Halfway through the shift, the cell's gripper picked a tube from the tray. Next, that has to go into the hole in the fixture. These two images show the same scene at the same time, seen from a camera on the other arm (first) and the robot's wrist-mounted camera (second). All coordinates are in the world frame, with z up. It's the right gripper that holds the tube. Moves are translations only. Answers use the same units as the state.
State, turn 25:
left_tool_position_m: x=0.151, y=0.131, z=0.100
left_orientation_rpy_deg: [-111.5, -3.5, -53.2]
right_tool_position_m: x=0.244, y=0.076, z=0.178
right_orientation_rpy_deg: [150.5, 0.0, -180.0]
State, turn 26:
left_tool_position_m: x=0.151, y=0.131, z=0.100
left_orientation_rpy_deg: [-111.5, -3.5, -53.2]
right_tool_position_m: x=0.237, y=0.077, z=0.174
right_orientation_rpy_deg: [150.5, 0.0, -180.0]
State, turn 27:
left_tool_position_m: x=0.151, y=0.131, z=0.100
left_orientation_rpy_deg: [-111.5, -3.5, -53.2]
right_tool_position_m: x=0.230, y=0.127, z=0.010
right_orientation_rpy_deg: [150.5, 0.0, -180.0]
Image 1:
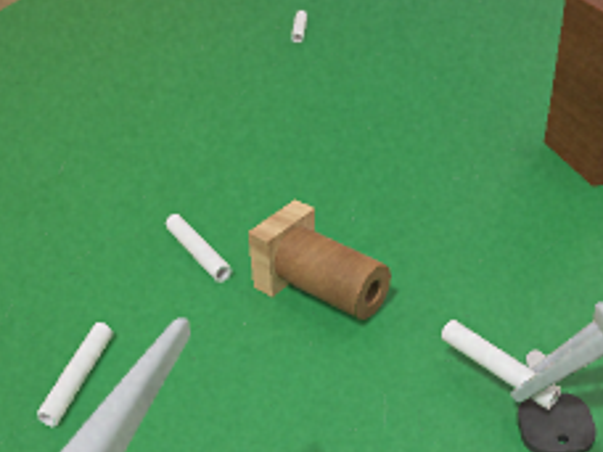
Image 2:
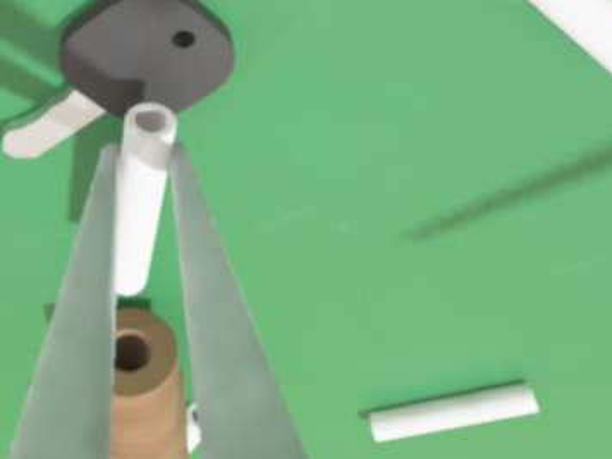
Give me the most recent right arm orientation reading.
[150.5, 0.0, -180.0]

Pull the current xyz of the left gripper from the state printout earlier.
x=0.151, y=0.131, z=0.100
